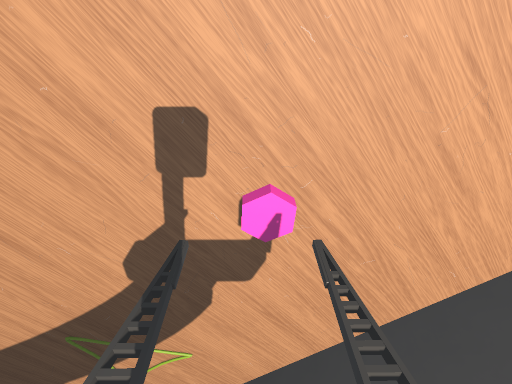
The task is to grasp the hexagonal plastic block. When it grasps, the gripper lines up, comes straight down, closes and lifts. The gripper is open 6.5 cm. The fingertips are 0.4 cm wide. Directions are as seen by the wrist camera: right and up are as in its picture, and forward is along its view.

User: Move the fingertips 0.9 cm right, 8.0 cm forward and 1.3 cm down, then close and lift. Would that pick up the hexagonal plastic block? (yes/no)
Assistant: no

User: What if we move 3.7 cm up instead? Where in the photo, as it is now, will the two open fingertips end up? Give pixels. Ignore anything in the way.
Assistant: (188, 171) and (312, 171)

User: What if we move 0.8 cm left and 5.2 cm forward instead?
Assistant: (195, 228) and (285, 228)

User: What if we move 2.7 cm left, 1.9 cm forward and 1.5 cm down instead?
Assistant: (151, 262) and (260, 261)
